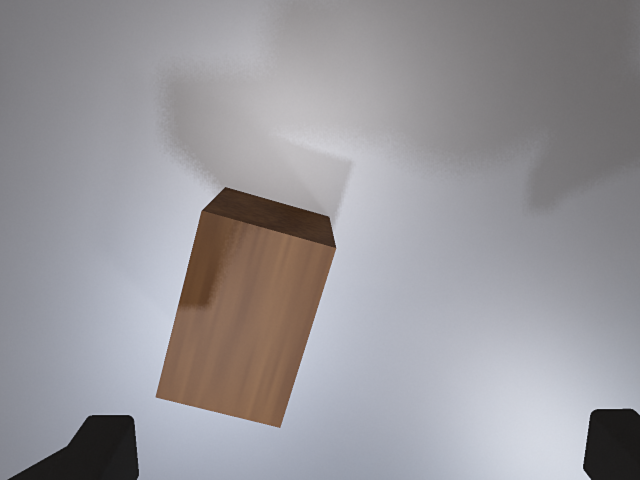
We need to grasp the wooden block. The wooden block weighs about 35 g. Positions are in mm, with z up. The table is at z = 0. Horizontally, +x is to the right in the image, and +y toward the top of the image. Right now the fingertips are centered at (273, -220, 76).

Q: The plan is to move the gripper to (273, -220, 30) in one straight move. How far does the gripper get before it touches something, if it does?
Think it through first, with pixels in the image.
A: Path of the gripper's tip: (363, 442) to (344, 334)
Height above the table: 76 mm to 30 mm
After 40 mm, a finger hits the wooden block at (181, 325).
Answer: About 40 mm

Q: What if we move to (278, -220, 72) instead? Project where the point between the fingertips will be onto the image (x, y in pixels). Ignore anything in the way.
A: (391, 432)

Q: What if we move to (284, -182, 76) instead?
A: (437, 229)

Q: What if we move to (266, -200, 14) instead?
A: (318, 244)

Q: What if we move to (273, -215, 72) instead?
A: (362, 410)
